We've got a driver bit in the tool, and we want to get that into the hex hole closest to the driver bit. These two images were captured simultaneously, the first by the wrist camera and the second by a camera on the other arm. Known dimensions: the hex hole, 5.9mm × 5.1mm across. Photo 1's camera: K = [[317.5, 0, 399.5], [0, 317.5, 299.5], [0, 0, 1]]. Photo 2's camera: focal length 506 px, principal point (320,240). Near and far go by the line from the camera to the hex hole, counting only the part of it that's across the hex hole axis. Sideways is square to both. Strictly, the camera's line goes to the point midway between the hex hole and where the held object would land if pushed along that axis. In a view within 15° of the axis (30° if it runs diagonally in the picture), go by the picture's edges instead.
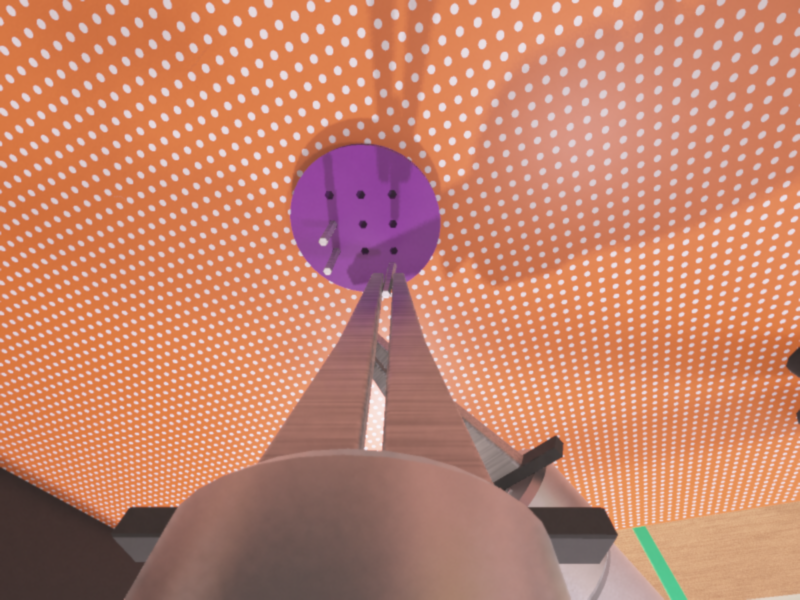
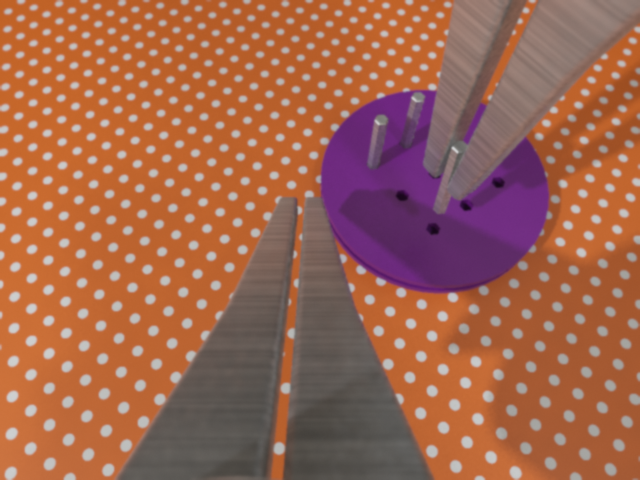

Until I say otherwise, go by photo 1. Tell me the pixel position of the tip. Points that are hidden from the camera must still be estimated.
(392,265)
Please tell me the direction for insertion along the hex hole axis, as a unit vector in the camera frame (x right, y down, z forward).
[0.01, -0.52, 0.85]
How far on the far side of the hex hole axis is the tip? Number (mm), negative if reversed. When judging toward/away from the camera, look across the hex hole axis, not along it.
+1.7
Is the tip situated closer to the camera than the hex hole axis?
No
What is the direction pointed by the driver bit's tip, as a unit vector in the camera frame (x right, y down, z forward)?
[0.08, -0.52, 0.85]
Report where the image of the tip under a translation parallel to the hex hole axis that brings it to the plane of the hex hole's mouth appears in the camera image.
(393,253)
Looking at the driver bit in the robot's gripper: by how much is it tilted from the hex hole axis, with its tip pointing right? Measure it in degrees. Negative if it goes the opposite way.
+4.1
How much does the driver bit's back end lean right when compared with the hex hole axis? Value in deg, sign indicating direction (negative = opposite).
-4.1
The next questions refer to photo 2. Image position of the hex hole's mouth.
(433,228)
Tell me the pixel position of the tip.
(439,208)
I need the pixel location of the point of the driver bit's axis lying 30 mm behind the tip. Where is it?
(456,158)
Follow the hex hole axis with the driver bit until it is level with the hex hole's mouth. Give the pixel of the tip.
(429,230)
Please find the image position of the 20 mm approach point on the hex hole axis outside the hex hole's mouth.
(444,204)
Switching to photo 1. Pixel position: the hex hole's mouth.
(393,250)
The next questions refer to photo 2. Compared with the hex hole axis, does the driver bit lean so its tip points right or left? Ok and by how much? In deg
Right, 3.7°
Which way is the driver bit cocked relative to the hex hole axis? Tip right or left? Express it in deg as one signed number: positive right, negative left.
+3.7
